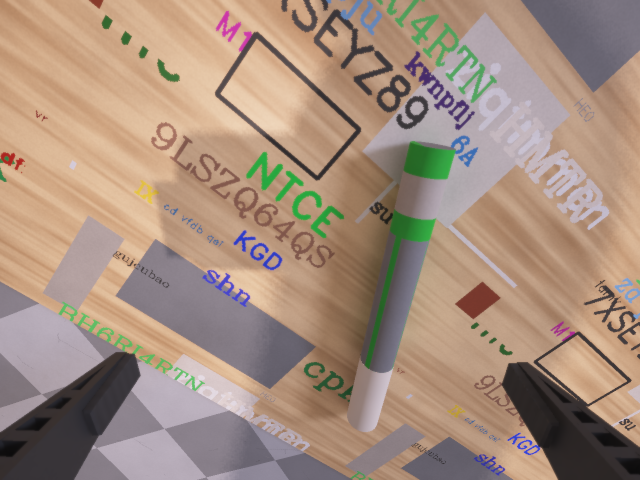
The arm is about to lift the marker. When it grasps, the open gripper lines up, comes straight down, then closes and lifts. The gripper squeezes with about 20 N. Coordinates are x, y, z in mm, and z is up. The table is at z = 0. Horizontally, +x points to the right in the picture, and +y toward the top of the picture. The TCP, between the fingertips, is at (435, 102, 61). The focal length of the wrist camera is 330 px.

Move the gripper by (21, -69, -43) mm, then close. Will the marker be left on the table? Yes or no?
Yes

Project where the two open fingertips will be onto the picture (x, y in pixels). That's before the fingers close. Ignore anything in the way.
(261, 407) and (472, 412)

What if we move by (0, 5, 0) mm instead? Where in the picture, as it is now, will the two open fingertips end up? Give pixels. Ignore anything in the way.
(134, 349) and (508, 358)

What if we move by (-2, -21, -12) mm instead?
(164, 384) and (464, 391)
